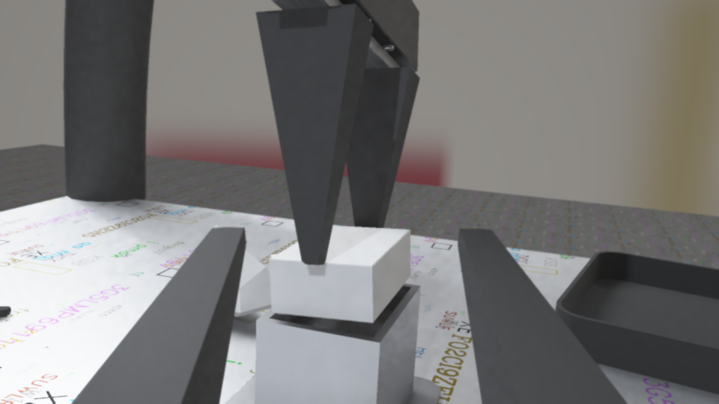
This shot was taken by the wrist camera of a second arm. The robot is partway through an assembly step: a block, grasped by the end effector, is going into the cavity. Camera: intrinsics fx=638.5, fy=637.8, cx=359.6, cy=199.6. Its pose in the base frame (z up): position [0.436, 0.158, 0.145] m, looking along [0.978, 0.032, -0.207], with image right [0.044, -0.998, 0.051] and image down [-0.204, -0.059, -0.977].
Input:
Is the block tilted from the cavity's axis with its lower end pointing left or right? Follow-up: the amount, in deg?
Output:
Right, 4°

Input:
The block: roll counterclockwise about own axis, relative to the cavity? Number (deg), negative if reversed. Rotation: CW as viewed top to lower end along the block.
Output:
0

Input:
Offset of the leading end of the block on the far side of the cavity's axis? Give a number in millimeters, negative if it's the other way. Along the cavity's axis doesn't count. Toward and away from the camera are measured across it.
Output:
1.2

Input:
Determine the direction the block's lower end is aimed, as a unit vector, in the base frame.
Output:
[-0.02, -0.07, -1.00]

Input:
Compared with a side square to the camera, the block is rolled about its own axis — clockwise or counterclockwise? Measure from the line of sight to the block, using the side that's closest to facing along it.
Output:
Clockwise

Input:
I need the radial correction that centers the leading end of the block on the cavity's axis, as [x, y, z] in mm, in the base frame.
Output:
[-1.2, 0.1, 0.0]
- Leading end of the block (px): [346, 293]
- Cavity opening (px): [346, 301]
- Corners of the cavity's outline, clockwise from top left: [268, 318], [324, 273], [411, 287], [373, 337]
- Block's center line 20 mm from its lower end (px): [345, 245]
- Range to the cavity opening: 26.0 cm
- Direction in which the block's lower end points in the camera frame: [0.02, 0.98, 0.19]
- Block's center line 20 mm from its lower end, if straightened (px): [349, 245]
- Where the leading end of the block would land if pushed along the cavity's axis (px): [346, 300]
